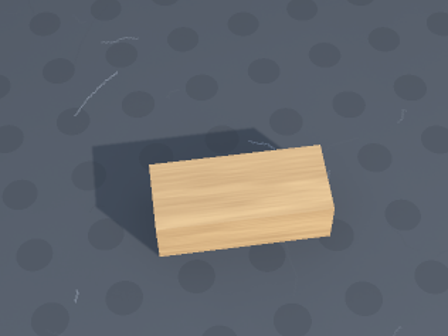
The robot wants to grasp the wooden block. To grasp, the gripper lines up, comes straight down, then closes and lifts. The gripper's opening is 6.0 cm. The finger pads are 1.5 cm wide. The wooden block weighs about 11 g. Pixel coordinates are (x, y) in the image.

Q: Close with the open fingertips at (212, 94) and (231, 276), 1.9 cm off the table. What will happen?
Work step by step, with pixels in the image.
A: Way in: clear.
Between the pads: nothing. They close 0.3 cm short of it.
Answer: The fingers miss it, and close on air.
